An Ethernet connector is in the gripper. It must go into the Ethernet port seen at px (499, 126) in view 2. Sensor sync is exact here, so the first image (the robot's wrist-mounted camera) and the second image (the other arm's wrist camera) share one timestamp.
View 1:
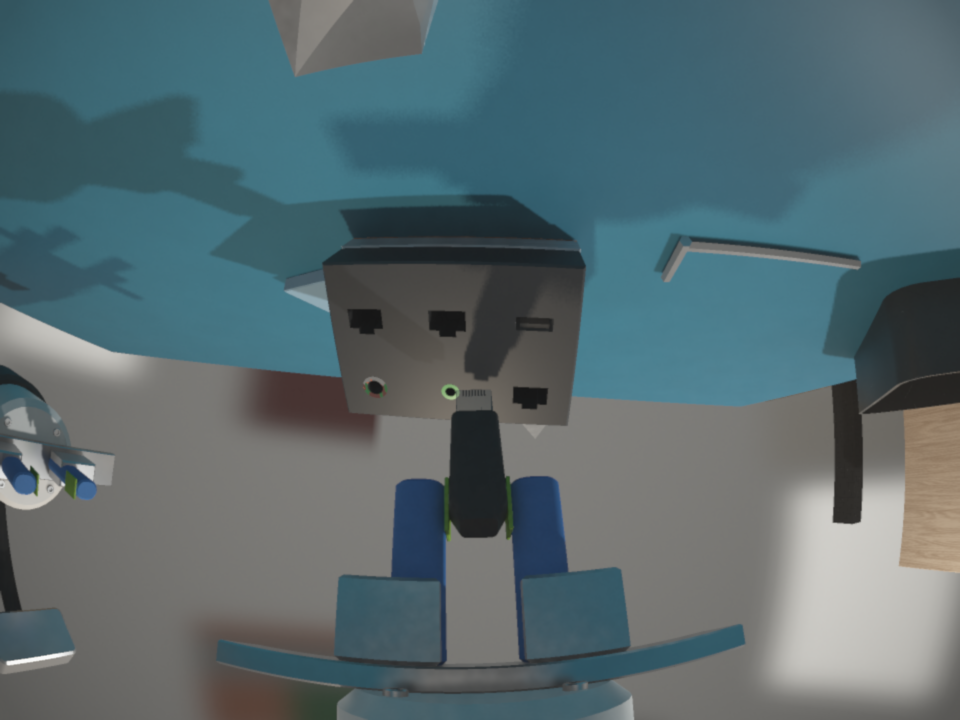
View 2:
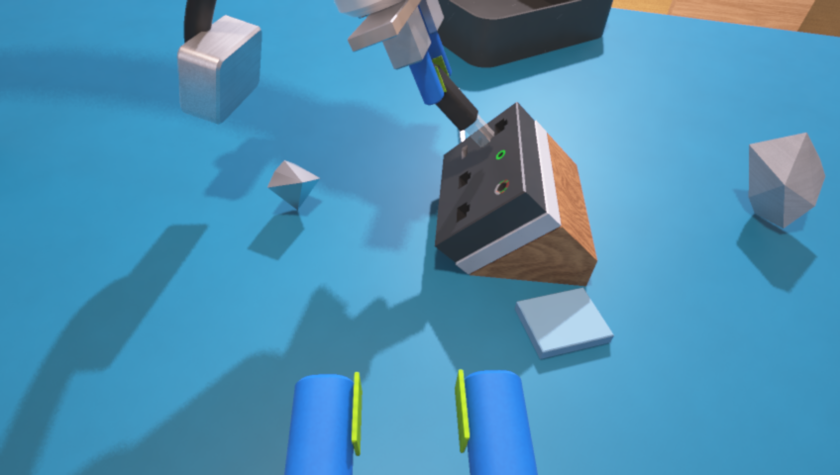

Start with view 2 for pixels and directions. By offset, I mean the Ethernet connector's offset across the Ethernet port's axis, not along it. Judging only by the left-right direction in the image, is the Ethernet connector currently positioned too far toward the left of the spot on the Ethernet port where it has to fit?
Yes

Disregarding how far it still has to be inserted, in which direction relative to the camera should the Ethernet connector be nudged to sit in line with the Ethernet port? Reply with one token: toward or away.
away

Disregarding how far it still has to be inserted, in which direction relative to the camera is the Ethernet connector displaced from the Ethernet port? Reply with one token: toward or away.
toward

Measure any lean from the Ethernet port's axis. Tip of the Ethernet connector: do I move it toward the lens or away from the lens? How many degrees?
Away from the lens, 7°
